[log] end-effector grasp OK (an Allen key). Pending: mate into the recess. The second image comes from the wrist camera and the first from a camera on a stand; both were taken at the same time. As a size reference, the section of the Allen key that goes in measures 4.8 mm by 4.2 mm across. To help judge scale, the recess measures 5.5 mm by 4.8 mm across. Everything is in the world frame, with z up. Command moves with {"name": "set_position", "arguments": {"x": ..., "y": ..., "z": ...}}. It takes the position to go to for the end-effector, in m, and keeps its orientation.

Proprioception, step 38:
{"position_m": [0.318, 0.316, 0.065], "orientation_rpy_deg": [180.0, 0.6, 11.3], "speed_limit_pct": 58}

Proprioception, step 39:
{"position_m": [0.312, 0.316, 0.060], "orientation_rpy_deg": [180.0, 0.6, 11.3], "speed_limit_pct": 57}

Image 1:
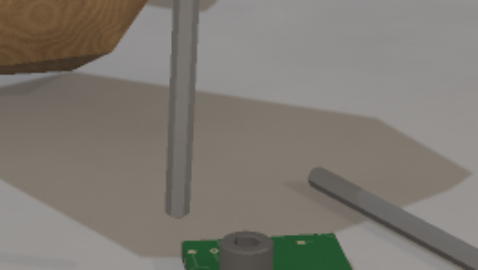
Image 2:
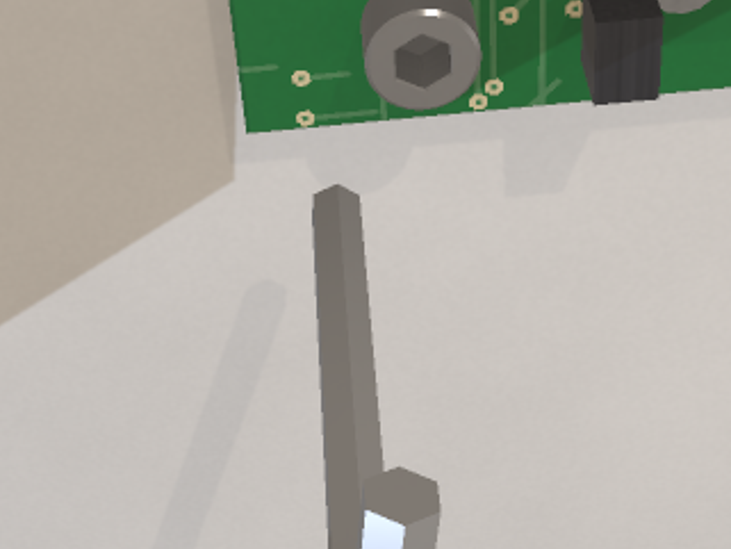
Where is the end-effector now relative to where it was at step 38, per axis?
[-0.006, 0.000, -0.005]
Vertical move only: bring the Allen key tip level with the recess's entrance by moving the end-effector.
{"name": "set_position", "arguments": {"x": 0.312, "y": 0.316, "z": 0.057}}
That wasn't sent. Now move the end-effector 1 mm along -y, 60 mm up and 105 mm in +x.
{"name": "set_position", "arguments": {"x": 0.417, "y": 0.315, "z": 0.120}}
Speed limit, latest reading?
57%
